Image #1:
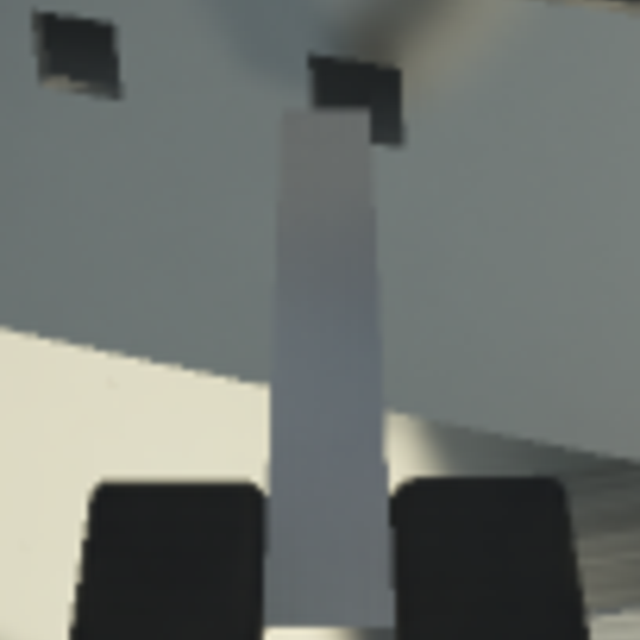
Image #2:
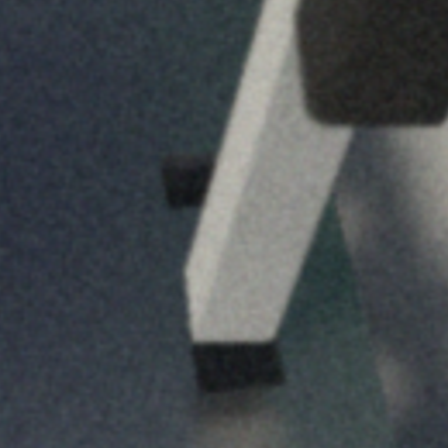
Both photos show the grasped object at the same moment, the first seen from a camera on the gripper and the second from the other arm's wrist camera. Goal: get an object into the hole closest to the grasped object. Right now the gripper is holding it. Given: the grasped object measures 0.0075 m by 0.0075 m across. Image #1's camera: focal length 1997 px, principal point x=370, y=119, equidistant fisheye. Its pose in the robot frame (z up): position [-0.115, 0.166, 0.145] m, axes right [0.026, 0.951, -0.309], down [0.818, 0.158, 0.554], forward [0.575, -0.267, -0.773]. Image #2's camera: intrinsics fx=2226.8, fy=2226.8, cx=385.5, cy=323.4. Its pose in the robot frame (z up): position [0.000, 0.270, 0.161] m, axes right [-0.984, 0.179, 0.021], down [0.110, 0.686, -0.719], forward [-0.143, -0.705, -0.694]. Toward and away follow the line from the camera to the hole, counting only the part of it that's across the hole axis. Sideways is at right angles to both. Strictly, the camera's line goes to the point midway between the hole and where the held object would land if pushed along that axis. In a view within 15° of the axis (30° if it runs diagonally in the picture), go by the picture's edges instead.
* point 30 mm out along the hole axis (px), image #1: x=231, y=317
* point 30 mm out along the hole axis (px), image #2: x=228, y=113
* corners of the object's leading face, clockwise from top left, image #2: x=186, y=271, x=263, y=270, x=272, y=340, x=193, y=341
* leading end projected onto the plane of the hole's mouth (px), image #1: x=350, y=105
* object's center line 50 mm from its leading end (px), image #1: x=328, y=514
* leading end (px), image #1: x=325, y=148

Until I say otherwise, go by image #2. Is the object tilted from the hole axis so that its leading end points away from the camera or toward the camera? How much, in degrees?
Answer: away, 19°

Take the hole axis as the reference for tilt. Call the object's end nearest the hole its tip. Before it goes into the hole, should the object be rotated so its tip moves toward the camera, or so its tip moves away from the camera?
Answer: It should be rotated so its tip moves toward the camera.

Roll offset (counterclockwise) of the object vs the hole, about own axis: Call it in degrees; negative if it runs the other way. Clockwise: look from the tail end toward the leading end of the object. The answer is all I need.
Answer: -1
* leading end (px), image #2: x=228, y=305
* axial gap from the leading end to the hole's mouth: 6.5 mm
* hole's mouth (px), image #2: x=237, y=358

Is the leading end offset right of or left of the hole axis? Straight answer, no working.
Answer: left

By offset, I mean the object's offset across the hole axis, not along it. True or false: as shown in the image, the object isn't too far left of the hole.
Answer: False

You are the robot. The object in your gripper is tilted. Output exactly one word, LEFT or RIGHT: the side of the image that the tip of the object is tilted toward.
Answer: LEFT

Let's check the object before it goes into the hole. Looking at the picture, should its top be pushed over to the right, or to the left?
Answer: Left
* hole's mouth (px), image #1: x=356, y=101
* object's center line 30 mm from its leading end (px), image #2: x=286, y=135
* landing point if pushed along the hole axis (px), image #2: x=230, y=354
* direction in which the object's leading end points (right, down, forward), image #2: [-0.22, 0.46, 0.86]

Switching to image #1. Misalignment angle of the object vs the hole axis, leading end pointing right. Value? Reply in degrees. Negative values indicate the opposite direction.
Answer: -14

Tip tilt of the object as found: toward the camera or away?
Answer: As found, the tip is tilted 16° away from the camera.
